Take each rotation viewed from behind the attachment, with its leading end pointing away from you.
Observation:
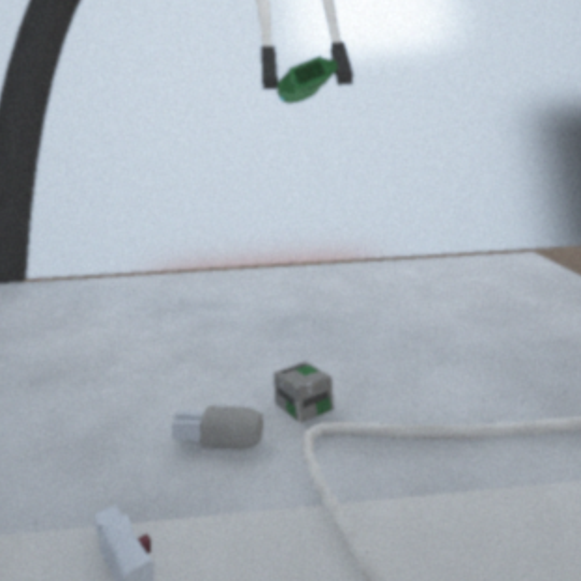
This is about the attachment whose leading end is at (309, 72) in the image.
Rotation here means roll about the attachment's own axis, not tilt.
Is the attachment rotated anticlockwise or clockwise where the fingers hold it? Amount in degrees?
19° clockwise
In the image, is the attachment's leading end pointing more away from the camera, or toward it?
toward
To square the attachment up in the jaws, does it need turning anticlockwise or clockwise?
anticlockwise
